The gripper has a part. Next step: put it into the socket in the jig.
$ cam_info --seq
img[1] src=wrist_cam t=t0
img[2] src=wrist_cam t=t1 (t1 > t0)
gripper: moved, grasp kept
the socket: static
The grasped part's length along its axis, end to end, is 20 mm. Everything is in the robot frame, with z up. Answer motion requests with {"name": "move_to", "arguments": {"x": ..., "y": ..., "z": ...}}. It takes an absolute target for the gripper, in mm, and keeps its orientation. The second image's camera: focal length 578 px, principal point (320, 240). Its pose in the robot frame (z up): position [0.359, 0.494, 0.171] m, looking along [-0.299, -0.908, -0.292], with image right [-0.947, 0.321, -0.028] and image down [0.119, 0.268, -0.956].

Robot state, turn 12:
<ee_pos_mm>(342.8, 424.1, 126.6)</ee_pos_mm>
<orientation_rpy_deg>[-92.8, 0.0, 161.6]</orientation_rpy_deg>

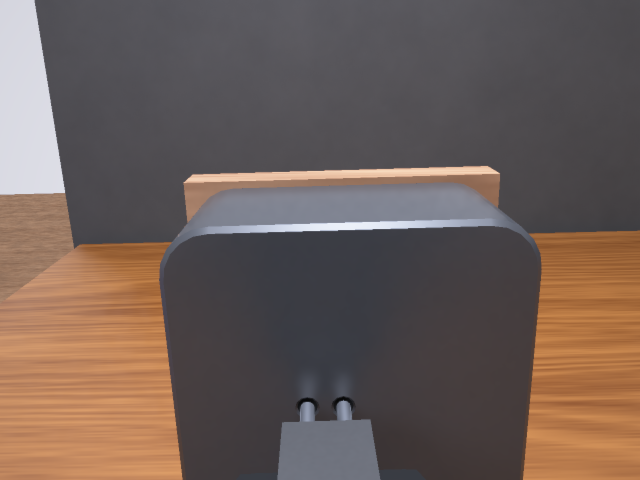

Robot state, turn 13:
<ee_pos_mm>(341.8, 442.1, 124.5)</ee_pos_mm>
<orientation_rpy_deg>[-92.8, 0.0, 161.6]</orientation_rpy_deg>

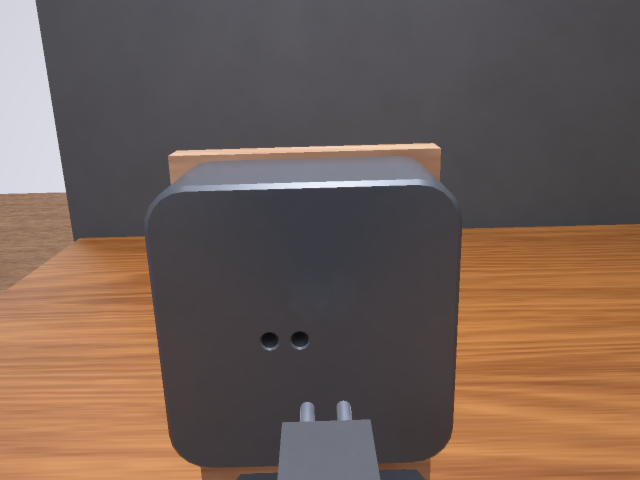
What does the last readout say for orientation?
[-92.8, 0.0, 161.6]
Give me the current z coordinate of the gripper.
124.5 mm
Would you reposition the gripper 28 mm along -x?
{"name": "move_to", "arguments": {"x": 313.8, "y": 442.1, "z": 124.5}}
